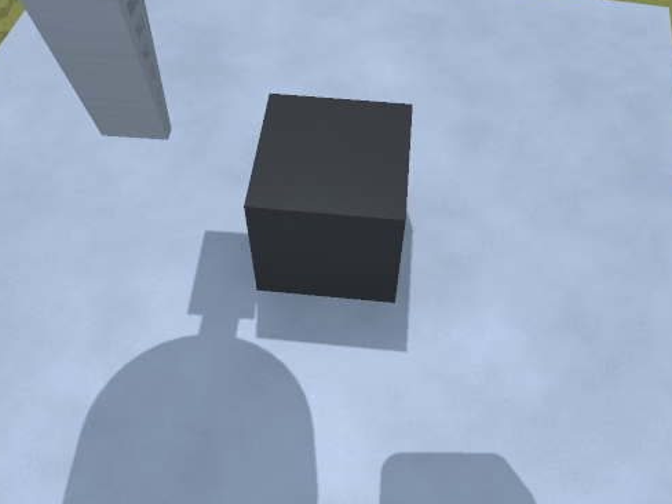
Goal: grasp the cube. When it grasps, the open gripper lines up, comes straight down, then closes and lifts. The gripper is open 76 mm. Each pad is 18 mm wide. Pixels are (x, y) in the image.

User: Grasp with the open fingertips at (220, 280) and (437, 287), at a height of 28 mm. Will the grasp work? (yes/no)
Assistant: no
